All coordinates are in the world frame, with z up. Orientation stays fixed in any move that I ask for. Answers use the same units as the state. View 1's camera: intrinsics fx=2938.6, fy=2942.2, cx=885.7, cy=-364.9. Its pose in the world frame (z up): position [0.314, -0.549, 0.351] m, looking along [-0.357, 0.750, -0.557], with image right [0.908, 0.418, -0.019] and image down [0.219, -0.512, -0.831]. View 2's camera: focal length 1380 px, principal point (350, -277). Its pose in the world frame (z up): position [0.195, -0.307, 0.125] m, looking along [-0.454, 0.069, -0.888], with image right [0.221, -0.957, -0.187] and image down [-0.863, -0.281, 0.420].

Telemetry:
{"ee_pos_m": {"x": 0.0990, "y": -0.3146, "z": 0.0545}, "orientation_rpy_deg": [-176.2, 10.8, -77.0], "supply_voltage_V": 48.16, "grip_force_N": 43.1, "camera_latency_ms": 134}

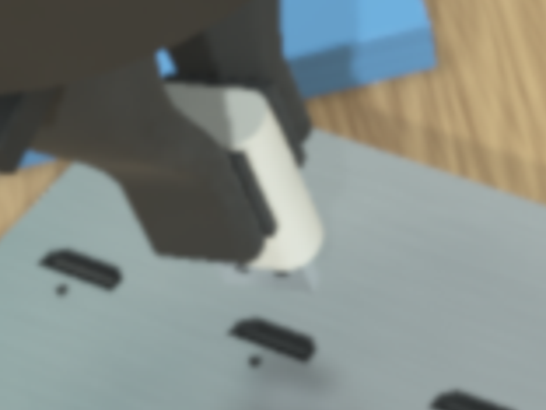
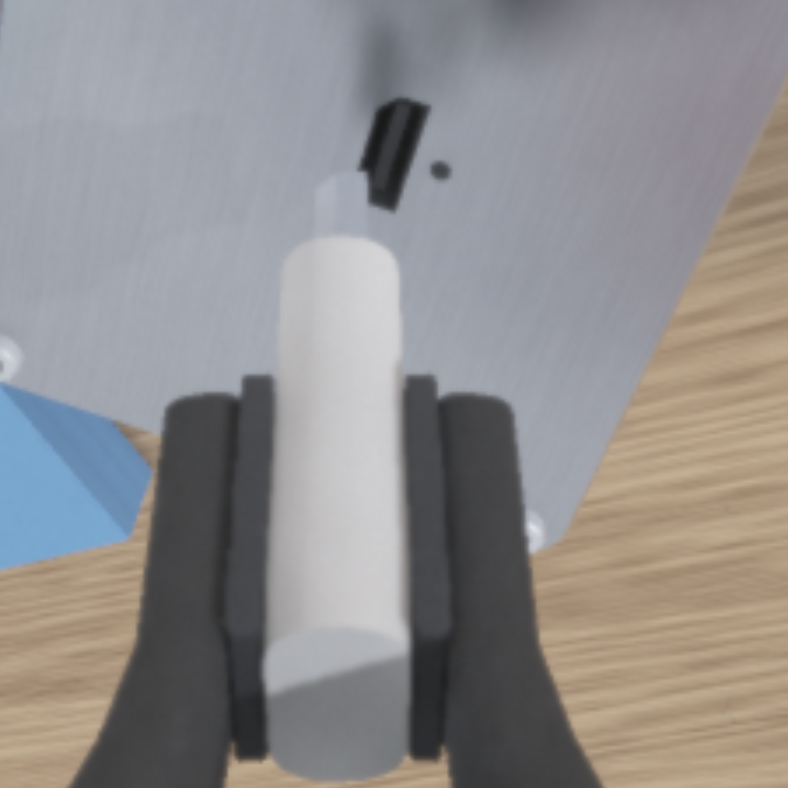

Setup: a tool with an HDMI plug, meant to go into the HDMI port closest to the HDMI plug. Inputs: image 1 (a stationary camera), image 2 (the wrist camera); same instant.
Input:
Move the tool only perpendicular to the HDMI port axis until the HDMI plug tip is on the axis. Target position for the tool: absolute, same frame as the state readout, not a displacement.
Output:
{"x": 0.0993, "y": -0.3173, "z": 0.0545}
